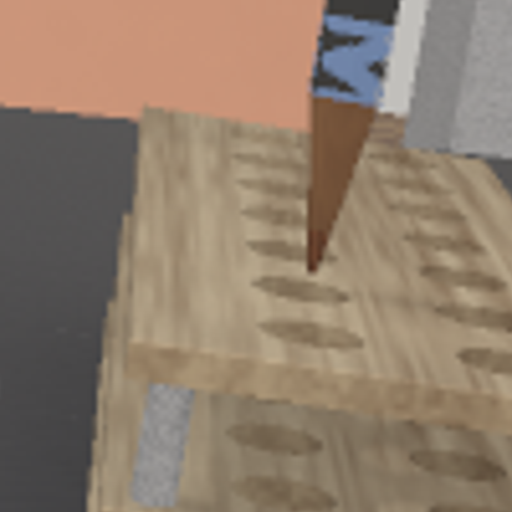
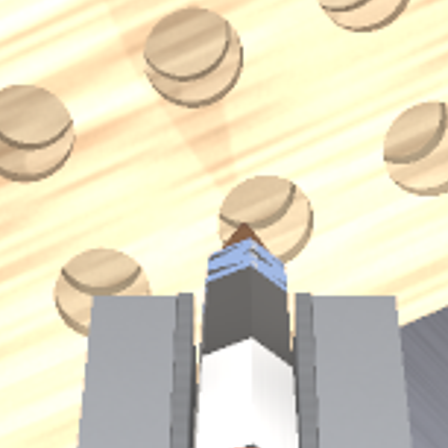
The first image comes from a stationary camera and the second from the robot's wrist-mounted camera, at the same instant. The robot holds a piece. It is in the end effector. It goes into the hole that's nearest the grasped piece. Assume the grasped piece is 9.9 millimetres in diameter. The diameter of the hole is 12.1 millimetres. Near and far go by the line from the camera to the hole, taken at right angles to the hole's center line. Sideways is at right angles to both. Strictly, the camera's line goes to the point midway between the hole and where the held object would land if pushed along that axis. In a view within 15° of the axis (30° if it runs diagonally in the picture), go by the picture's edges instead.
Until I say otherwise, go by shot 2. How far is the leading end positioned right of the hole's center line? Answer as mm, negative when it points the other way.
-2.7

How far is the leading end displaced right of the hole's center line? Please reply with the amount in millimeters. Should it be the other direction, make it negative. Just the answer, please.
-2.7

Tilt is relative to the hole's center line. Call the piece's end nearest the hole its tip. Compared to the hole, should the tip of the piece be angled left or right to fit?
Left.

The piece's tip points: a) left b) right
b
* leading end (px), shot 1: (312, 273)
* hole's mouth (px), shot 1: (301, 290)
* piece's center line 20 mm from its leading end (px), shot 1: (342, 111)
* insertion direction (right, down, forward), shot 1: [-0.18, 0.98, 0.08]
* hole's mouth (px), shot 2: (265, 222)
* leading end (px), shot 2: (244, 226)
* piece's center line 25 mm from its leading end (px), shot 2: (244, 290)
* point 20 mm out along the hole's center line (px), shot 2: (284, 267)
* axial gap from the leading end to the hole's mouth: 1.6 mm
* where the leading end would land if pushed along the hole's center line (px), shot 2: (243, 222)
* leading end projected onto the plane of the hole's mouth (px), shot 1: (309, 286)
